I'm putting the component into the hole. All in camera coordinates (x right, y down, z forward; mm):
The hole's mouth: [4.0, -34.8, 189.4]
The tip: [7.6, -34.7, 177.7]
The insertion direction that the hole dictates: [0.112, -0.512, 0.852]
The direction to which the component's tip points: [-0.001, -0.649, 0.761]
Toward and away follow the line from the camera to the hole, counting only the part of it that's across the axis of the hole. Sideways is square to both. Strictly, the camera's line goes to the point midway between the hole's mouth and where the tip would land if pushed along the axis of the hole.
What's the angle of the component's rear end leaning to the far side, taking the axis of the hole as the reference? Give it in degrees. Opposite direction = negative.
+8
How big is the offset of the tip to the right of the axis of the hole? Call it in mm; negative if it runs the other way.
+3.3
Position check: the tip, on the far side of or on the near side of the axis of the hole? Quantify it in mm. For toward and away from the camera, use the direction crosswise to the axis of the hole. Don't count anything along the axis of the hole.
Near side, 6.8 mm
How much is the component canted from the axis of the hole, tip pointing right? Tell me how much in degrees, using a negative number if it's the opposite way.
-8
